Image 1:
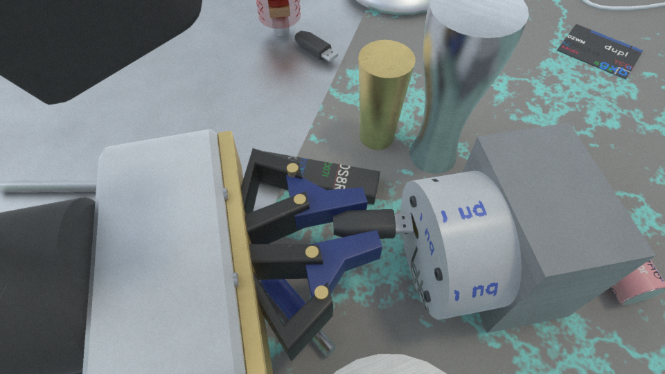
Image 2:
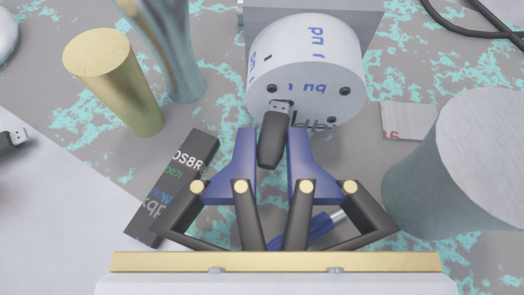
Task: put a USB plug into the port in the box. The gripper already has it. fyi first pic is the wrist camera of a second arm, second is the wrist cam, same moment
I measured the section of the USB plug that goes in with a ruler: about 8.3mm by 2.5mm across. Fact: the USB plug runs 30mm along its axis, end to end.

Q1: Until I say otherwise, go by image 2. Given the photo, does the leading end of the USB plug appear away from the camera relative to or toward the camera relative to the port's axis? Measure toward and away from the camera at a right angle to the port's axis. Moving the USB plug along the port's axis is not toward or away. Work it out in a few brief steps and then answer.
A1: Image 2: leading end at (280, 102), port at (281, 103)
Image 1: leading end at (412, 223), port at (414, 225)
Let g be the gap along the axis, d the offset away from image 2's camera, and s the offset to the right in image 2
s ≈ -0.6 mm
In image 2 it looks -0.1 mm out along the axis: 0.81 g + 0.58 d = -0.1
In image 1 it looks -1.1 mm across the axis (down is positive): 0.5 d + 0.86 s = -1.1
Solving: g = 0.7 mm, d = -1.2 mm
Answer: Toward

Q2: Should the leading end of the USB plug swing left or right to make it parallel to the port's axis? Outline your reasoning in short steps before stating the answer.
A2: Leading end at (280, 102)
30 mm back along its center line: (266, 166)
If it were straight, that would be at (279, 167)
The difference has a component of 12.9 px left
At about 2.58 px/mm, that's 12.9 / 2.58 = 5.0 mm
Its tail end leans asin(5.0 / 30) = 10° that way, so its leading end points right
Answer: Left
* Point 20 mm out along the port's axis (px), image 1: (363, 234)
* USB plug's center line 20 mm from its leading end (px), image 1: (360, 224)
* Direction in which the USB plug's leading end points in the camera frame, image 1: [1.00, -0.03, 0.01]
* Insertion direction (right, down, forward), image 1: [0.98, -0.16, 0.11]
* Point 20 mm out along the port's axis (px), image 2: (281, 143)
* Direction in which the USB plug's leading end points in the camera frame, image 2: [0.21, -0.90, 0.39]
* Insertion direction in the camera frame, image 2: [0.04, -0.91, 0.42]
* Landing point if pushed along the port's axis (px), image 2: (280, 101)
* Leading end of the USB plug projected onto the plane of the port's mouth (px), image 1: (414, 222)
